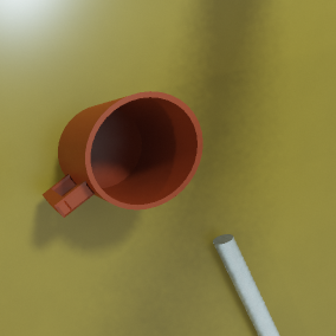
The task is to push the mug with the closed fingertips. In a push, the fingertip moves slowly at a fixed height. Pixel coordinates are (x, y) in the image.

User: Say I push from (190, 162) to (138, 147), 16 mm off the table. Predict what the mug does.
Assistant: It slides, and turns counterclockwise by about 15° (seen from above).
